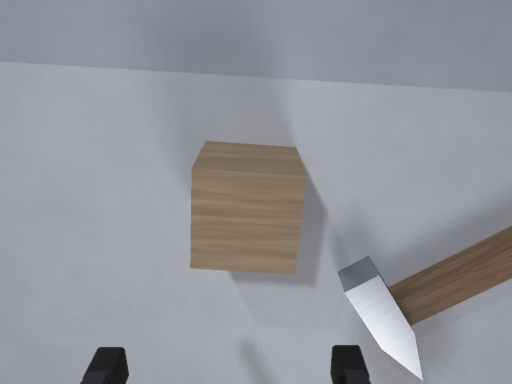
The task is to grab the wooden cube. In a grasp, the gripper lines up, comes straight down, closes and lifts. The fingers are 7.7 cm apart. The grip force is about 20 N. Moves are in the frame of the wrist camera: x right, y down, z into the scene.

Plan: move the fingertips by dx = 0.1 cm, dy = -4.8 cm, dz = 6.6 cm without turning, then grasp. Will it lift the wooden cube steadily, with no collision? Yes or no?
Yes

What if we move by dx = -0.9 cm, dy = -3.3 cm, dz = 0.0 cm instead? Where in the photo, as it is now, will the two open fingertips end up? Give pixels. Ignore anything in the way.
(102, 275) and (306, 273)

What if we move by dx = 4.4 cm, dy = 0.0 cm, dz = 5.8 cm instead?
(247, 313) and (393, 312)
